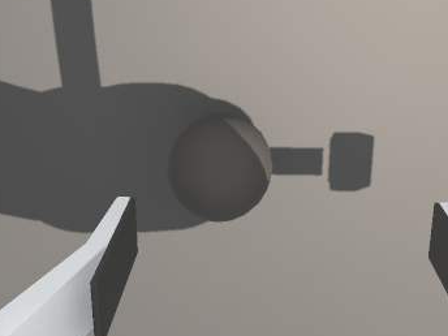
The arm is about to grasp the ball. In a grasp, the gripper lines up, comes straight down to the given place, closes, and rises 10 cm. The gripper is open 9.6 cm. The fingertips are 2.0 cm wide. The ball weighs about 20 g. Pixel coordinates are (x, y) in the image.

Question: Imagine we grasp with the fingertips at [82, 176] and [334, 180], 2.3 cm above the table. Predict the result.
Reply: It's held firmly, and lifts cleanly.
